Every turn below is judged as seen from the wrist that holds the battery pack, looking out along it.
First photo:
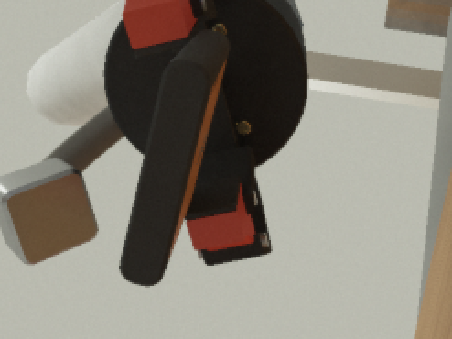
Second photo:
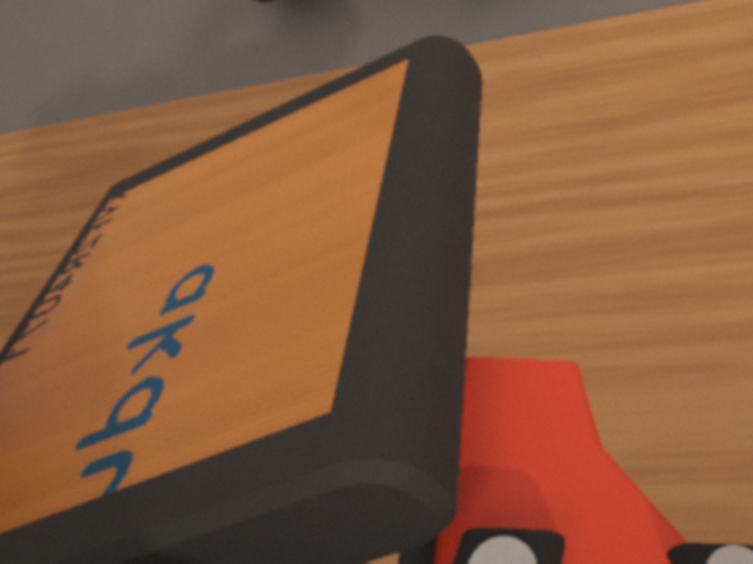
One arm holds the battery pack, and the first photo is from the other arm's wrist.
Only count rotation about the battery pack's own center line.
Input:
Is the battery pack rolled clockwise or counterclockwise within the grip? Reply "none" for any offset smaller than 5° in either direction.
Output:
counterclockwise
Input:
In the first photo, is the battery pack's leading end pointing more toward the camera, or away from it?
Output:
toward
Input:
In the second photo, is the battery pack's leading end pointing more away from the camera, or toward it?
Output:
away
